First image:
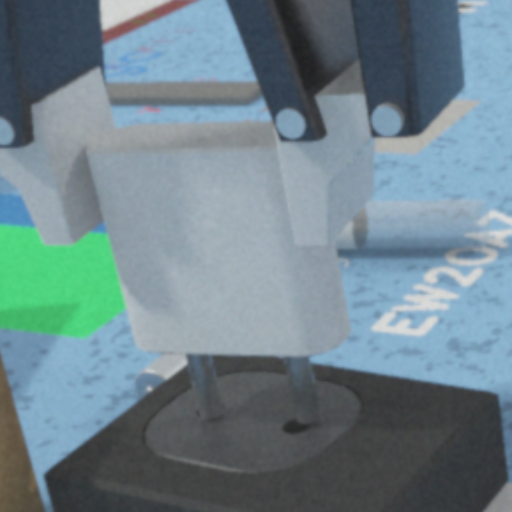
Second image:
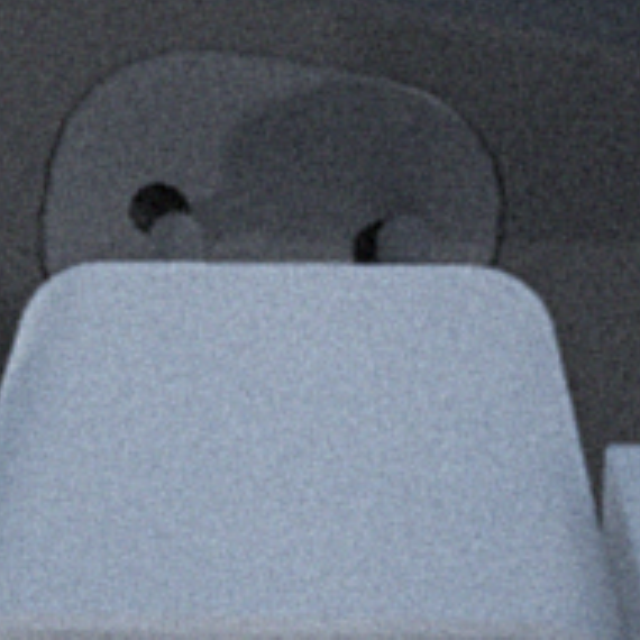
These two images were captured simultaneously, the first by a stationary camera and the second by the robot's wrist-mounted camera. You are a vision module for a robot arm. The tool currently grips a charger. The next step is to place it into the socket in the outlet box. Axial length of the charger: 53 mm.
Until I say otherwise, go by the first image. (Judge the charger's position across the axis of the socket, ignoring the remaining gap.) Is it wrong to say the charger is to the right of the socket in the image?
No
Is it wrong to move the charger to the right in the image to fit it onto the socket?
Yes
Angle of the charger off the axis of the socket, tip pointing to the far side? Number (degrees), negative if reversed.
-1
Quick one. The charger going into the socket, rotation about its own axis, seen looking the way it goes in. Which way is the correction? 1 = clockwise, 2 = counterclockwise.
1
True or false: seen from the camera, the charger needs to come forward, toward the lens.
False
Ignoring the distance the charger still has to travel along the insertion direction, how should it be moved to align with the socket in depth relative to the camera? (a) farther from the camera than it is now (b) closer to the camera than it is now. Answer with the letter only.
a
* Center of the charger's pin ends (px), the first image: (260, 417)
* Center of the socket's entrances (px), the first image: (253, 417)
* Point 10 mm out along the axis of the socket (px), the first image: (243, 368)
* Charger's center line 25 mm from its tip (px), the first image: (232, 291)
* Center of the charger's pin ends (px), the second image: (290, 235)
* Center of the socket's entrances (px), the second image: (271, 229)
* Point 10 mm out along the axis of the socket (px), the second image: (269, 293)
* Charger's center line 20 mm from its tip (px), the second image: (285, 372)
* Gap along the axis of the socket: 0.4 mm
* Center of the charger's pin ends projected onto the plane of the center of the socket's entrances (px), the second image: (290, 233)
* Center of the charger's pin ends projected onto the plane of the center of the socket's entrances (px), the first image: (260, 419)
